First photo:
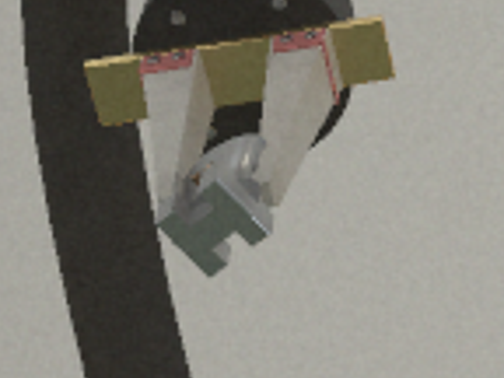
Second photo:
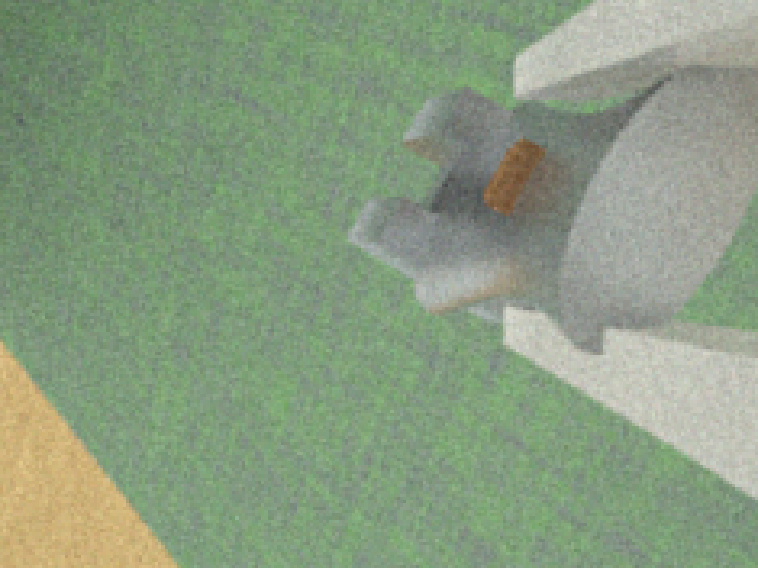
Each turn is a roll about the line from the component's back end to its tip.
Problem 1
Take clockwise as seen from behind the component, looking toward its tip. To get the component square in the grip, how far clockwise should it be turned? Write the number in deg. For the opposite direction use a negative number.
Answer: -28
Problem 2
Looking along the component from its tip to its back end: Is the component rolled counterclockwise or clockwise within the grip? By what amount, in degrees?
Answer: Counterclockwise, 28 degrees
